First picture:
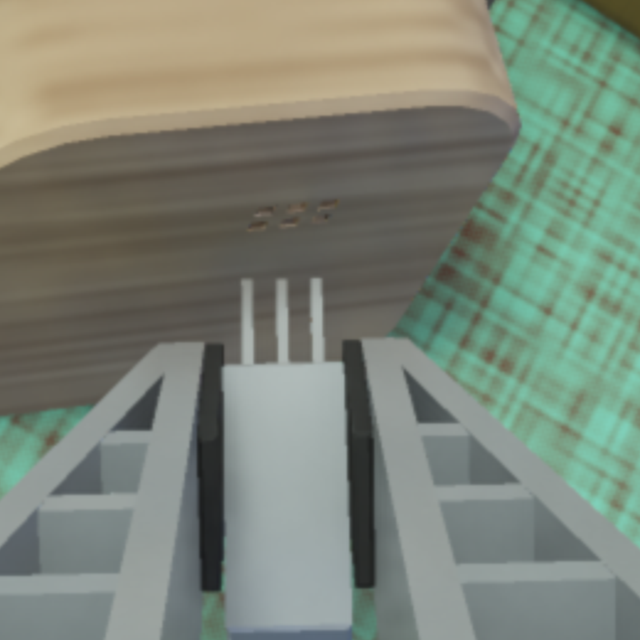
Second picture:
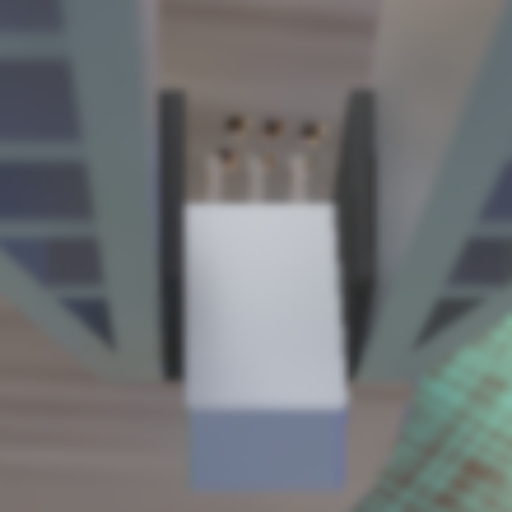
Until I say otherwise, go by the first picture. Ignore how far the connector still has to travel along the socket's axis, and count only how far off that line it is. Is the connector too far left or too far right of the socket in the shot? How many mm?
Left, 2.2 mm

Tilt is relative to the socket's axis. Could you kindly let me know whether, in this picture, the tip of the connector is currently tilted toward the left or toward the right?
The tip is tilted toward the right.

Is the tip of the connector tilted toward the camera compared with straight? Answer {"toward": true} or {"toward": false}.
{"toward": false}

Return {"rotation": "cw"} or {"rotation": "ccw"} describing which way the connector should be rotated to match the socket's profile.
{"rotation": "cw"}

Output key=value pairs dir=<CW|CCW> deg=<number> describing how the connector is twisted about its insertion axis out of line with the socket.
dir=CCW deg=13.5

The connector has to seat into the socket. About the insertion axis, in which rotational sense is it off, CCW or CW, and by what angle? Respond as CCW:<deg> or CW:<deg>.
CCW:13.5

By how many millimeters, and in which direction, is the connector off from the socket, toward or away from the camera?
2.7 mm toward the camera
